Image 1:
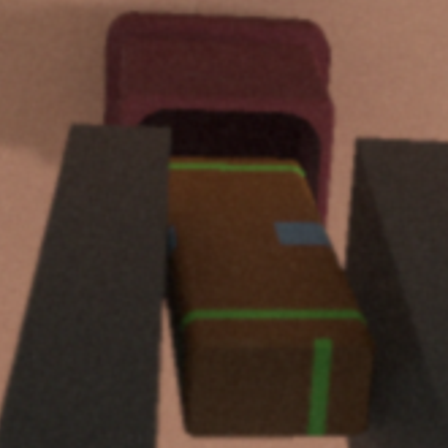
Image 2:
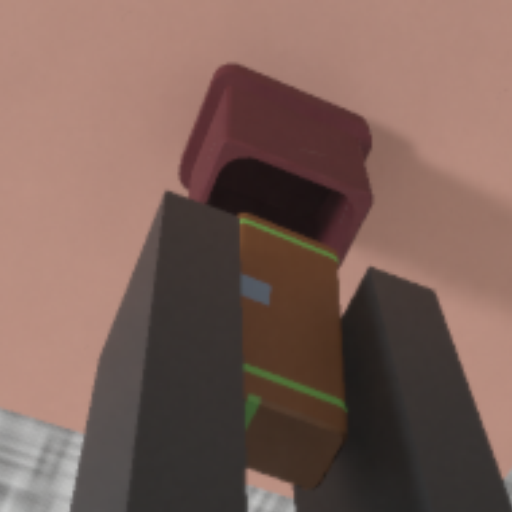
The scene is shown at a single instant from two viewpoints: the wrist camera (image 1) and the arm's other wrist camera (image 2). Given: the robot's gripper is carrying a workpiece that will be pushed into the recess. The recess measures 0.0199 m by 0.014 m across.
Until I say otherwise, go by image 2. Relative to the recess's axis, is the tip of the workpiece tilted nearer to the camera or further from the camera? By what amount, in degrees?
further, 1°
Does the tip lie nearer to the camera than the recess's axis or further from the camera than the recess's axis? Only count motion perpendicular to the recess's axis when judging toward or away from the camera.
further
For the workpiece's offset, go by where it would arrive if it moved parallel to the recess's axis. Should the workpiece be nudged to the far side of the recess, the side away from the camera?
No
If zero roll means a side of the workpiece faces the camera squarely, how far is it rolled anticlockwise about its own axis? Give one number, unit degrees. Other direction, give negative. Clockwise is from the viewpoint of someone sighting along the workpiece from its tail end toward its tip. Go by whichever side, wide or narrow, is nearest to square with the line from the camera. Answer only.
-20
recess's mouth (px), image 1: [225, 173]
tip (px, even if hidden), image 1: [227, 196]
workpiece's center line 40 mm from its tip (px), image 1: [280, 390]
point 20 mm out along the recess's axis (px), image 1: [235, 248]
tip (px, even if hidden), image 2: [278, 256]
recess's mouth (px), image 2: [277, 219]
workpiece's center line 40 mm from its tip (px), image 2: [266, 440]
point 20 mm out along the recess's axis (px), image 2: [280, 290]
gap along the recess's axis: 9.1 mm
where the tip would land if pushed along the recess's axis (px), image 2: [276, 225]
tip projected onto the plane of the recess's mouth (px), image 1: [222, 165]
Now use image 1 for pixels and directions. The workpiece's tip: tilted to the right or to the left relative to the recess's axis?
left
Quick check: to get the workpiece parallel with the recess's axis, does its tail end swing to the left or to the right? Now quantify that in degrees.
left, 3°
